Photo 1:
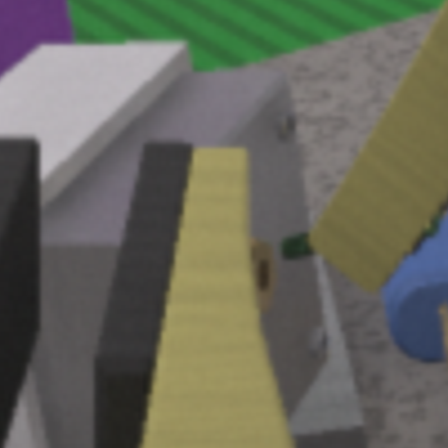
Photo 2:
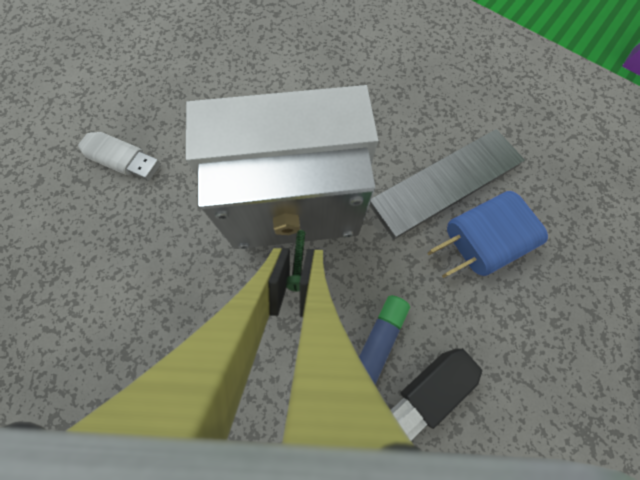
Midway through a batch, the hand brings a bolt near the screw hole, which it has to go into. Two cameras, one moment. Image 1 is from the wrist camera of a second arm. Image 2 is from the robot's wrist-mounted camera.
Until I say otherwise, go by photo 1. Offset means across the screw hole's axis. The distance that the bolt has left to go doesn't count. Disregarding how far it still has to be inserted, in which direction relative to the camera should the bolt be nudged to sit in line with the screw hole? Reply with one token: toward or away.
toward
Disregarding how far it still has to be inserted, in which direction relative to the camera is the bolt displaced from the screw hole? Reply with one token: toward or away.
away
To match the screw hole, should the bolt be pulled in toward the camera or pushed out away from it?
Pulled in
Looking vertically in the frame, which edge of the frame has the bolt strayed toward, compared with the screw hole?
The top edge
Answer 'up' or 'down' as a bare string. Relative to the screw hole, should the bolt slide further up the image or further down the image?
down
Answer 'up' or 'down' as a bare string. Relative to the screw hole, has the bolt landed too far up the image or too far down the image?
up
